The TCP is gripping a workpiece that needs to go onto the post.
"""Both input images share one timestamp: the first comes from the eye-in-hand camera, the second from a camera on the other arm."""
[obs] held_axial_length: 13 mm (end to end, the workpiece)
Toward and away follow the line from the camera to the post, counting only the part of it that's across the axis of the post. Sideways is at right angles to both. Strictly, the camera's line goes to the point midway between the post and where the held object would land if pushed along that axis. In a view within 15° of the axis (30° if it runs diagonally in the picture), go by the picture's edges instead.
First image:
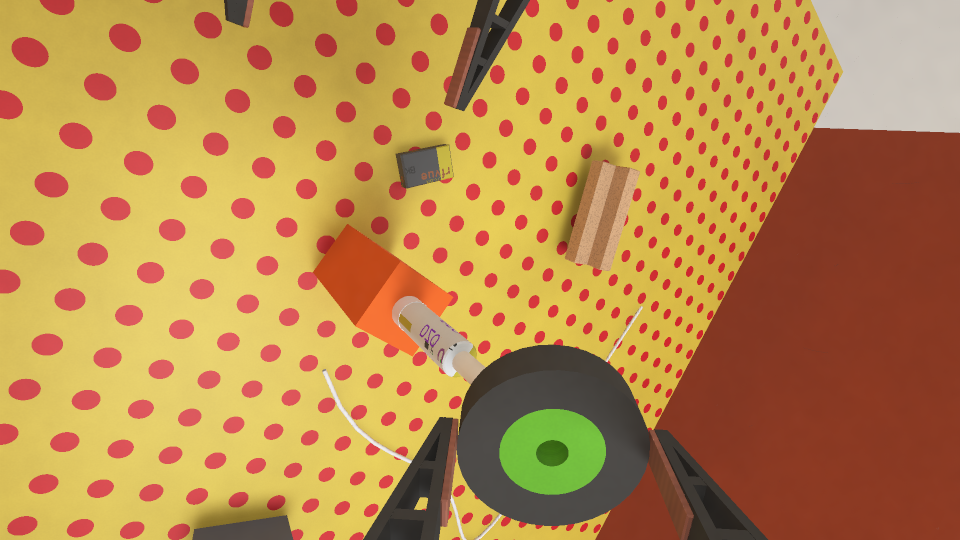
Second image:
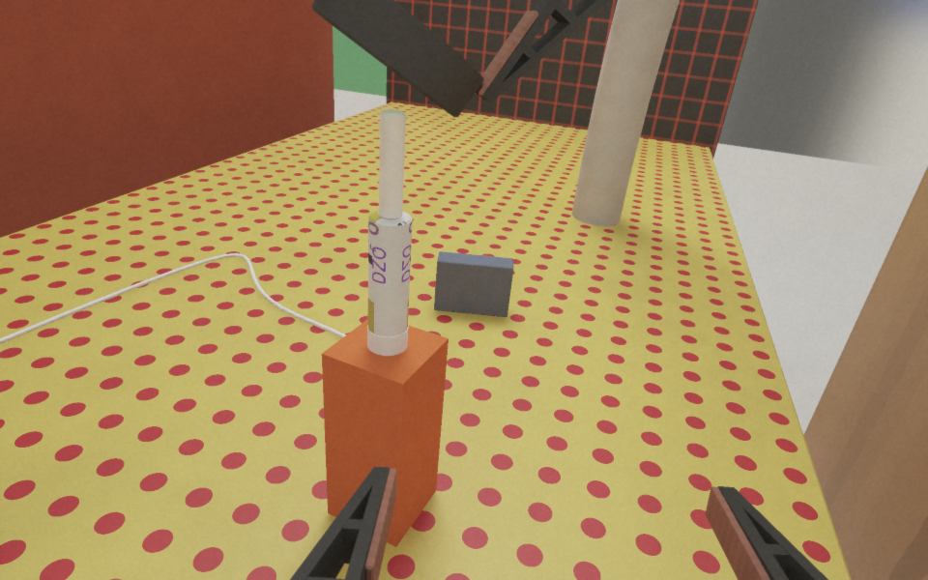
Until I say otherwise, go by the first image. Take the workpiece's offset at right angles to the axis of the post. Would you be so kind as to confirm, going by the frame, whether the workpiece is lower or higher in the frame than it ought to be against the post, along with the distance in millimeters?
Higher, 3.9 mm
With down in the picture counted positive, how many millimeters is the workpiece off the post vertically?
-3.9 mm
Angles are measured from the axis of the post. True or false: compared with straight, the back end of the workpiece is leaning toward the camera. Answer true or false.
true
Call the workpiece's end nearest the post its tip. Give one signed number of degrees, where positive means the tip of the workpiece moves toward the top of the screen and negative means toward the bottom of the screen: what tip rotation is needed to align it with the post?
-25
